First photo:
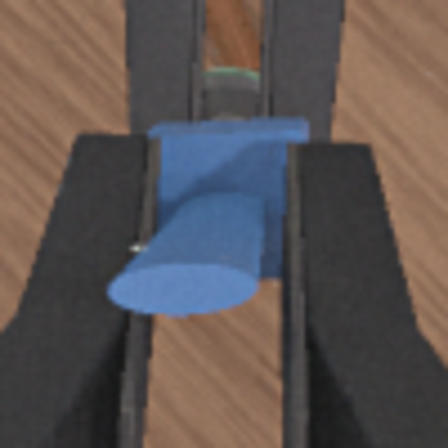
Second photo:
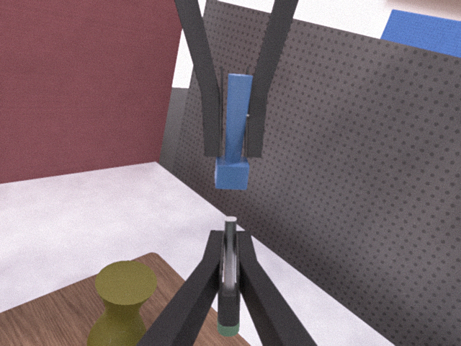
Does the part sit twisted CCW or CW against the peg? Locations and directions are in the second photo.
It sits twisted 5.0° CCW.

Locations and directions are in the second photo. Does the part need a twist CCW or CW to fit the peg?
It needs a 5.0° twist CW.

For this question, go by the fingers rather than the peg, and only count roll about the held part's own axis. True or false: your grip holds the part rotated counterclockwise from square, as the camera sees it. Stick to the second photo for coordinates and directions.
True

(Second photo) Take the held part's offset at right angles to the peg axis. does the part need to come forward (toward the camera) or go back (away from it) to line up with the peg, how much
back, 1.6 mm

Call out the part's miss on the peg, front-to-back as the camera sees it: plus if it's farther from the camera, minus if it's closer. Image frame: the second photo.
-1.6 mm

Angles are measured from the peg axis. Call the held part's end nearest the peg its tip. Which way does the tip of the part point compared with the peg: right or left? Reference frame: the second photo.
Left
